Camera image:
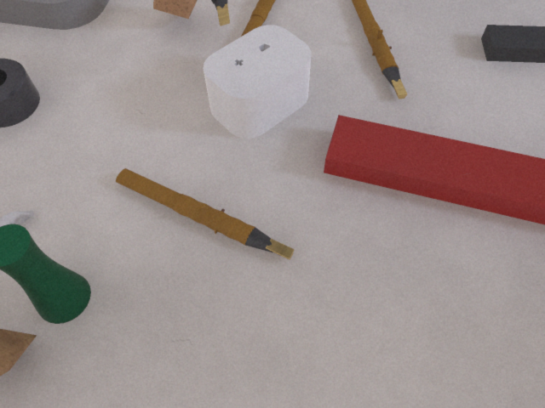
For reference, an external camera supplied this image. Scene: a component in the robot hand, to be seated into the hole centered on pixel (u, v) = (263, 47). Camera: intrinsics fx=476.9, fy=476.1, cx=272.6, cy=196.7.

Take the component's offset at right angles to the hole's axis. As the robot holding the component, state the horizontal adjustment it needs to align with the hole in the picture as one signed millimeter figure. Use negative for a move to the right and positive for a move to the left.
-15.6 mm
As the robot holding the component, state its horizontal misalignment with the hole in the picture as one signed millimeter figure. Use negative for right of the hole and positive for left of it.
+15.6 mm
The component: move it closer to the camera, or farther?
Closer
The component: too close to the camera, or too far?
Too far
